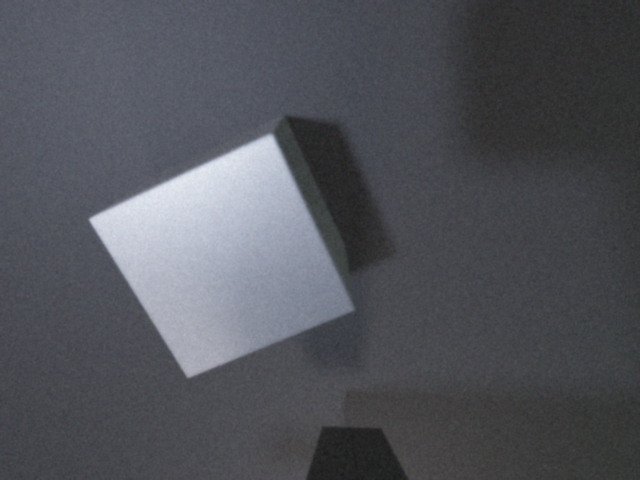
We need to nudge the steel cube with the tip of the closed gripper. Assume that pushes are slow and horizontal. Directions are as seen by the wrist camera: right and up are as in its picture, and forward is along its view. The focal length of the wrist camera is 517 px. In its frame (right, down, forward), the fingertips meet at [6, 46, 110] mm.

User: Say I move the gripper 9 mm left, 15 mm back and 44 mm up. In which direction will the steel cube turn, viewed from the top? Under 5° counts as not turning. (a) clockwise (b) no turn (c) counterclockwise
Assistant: c

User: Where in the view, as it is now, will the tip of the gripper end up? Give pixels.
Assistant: [306, 251]

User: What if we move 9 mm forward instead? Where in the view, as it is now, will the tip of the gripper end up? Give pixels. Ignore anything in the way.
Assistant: [346, 438]
